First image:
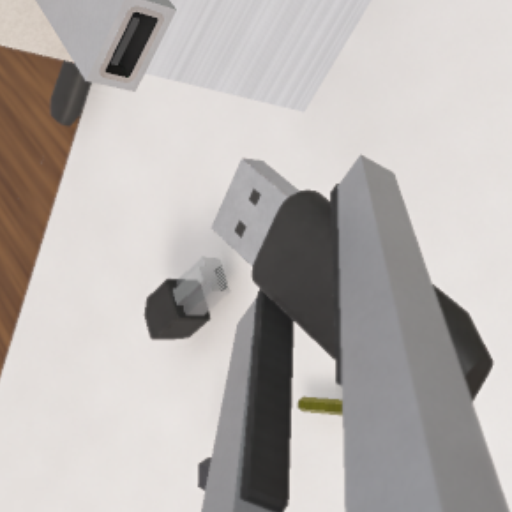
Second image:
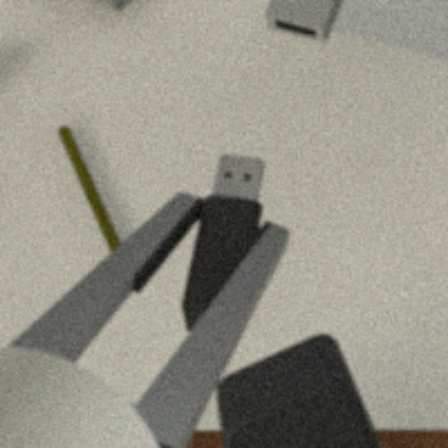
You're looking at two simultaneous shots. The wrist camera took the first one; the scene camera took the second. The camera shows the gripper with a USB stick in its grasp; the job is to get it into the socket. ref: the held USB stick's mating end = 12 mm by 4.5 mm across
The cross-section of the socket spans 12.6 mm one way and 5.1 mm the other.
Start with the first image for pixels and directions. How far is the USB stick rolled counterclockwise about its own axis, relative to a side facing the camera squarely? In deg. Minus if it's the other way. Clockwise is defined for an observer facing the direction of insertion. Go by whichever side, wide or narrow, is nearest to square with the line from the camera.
26.2

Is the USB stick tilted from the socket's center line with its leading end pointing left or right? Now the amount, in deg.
10.2 degrees left

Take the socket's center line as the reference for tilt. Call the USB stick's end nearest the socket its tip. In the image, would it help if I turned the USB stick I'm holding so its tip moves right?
Yes

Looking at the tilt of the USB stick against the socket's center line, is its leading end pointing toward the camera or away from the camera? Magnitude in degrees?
0.4 degrees away
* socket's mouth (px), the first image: (131, 45)
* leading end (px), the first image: (236, 193)
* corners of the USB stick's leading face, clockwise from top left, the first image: (240, 157), (263, 159), (232, 228), (209, 228)
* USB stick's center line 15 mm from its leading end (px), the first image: (298, 248)
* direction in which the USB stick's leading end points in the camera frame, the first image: [-0.65, -0.51, 0.56]
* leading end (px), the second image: (243, 158)
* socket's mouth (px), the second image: (295, 28)
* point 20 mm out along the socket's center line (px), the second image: (271, 89)
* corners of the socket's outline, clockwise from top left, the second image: (274, 18), (316, 29), (317, 37), (275, 27)
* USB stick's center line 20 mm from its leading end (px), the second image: (228, 230)
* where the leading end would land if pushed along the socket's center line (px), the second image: (295, 28)
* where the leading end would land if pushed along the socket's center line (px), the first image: (131, 45)
